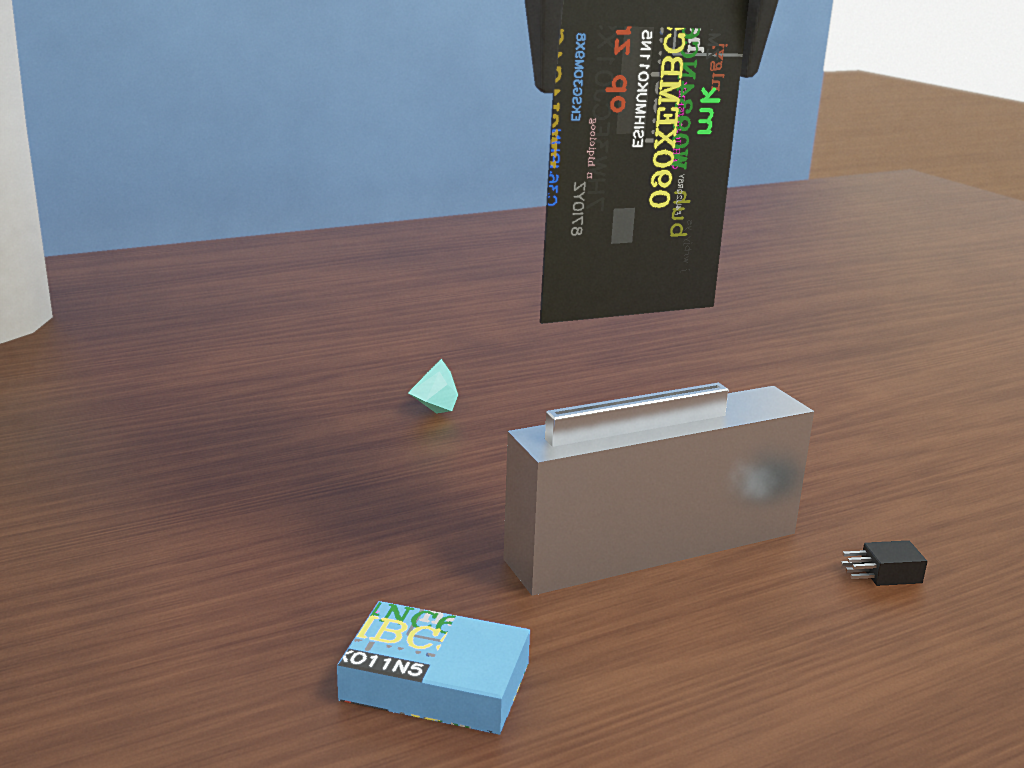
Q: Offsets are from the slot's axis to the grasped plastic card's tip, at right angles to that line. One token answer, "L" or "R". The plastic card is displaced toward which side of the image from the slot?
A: L
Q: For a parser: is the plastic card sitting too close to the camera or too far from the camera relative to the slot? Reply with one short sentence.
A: It is too close to the camera.
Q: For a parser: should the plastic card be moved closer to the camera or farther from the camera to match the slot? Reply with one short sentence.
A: It should be moved farther from the camera.
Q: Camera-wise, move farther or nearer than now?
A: Farther
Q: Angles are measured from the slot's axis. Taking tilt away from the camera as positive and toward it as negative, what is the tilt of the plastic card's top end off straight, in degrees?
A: +4°
